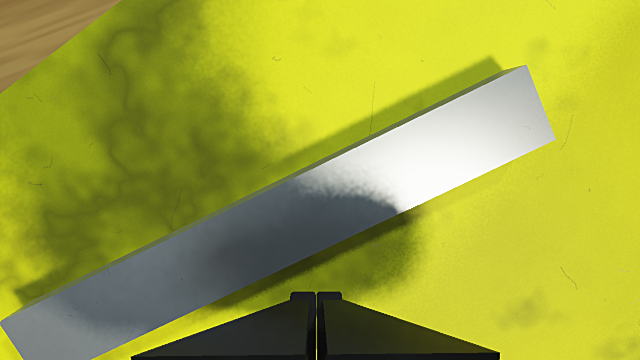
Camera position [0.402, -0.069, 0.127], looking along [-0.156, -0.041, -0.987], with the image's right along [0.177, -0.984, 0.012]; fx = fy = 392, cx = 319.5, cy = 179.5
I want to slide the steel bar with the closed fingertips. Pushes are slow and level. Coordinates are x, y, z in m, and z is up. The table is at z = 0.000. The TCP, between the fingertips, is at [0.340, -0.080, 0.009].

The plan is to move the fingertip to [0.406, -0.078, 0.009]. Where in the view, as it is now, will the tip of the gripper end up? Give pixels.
[348, 108]

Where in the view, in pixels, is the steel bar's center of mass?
[271, 227]

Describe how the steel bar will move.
It slides, and turns counterclockwise by about 25° (seen from above).

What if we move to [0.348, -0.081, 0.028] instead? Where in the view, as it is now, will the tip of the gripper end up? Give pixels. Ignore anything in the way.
[325, 323]
